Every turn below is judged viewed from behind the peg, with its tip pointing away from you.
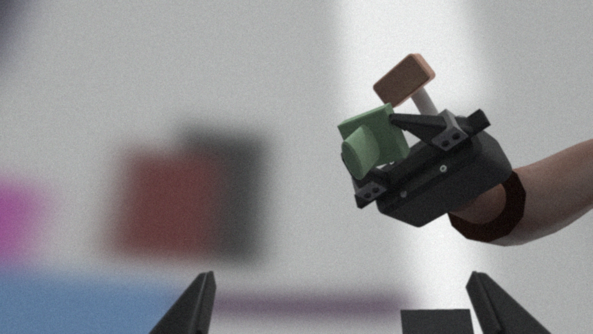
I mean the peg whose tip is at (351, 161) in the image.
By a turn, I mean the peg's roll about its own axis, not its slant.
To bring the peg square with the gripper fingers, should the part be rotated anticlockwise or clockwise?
Clockwise
